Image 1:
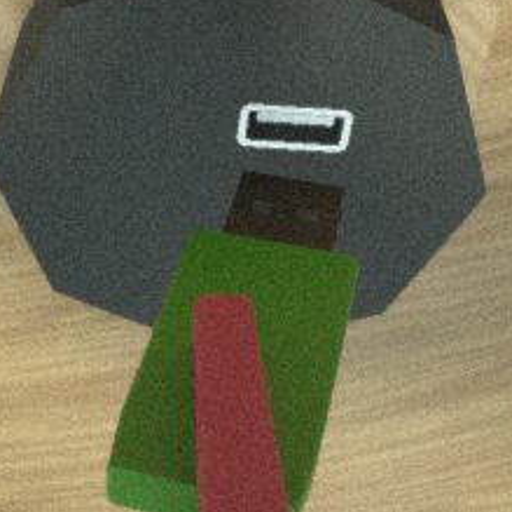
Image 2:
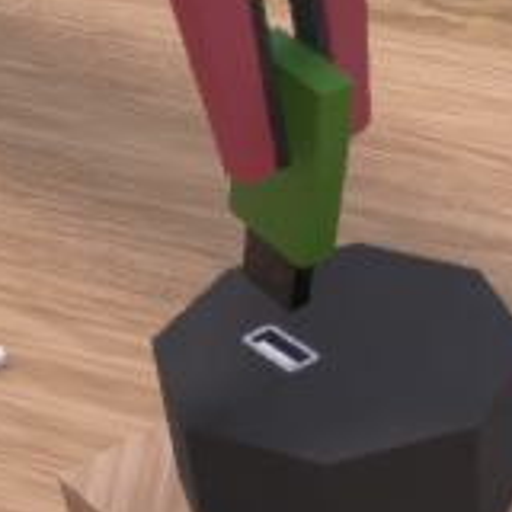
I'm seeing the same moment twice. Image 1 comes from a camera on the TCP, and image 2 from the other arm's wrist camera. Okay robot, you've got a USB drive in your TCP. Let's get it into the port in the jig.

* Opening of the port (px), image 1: (294, 128)
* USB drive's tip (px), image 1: (292, 191)
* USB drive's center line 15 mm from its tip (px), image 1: (267, 283)
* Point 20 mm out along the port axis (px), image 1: (304, 236)
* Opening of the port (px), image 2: (280, 348)
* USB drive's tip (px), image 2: (275, 289)
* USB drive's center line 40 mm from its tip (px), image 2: (296, 80)
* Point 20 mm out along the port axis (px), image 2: (268, 248)
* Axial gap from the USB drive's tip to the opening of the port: 13 mm
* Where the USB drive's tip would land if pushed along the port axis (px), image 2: (283, 350)
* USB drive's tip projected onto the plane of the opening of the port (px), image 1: (287, 126)
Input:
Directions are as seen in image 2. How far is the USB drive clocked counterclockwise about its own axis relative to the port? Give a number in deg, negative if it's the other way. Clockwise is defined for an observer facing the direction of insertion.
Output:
3.3
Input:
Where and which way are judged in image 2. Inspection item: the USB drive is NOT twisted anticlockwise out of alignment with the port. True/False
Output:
False
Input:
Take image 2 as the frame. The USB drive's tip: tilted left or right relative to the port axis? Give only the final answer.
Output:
Left
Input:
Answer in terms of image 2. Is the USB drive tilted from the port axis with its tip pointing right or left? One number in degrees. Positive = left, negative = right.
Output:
9.6
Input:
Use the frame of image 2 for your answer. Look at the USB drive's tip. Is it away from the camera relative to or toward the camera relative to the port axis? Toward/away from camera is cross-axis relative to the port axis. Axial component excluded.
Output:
Toward
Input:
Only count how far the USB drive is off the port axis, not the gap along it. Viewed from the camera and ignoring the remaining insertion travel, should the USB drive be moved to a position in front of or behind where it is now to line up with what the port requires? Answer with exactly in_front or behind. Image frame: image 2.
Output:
behind
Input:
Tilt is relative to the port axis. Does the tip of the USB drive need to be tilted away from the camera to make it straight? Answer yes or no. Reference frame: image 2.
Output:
no
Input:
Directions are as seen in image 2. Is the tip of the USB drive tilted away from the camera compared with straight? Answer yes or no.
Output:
yes
